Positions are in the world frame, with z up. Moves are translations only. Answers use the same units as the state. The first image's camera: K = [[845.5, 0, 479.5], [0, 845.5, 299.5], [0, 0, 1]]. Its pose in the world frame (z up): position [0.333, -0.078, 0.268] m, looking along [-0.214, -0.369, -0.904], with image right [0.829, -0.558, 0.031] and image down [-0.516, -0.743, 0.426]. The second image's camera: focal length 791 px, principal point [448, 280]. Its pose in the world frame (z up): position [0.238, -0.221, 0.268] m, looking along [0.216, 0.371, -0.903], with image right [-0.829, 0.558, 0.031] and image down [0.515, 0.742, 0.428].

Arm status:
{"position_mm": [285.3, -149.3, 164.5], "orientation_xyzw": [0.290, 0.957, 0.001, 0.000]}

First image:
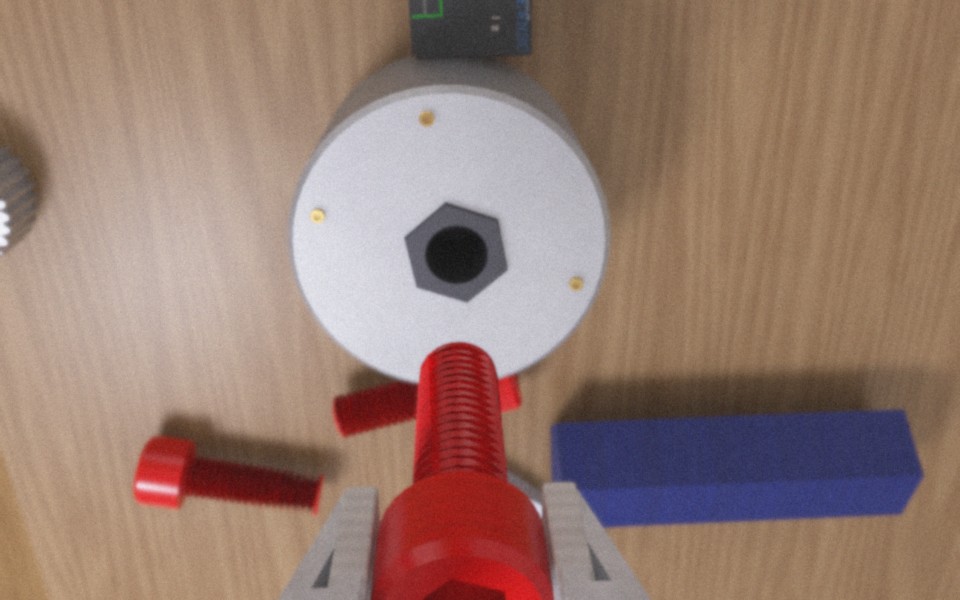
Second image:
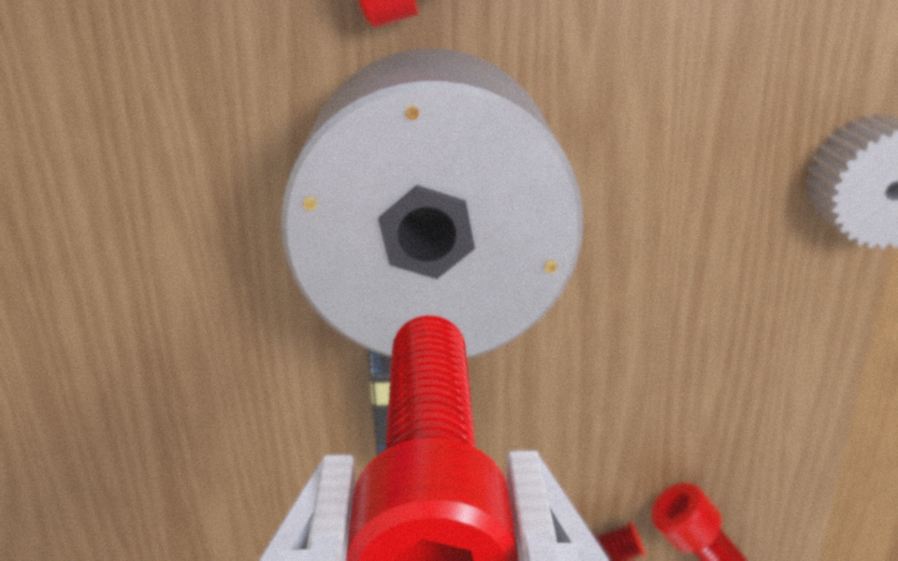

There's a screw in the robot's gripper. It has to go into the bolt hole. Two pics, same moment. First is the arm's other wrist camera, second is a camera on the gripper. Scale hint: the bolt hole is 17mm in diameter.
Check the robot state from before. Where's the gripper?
[285.3, -149.3, 164.5]
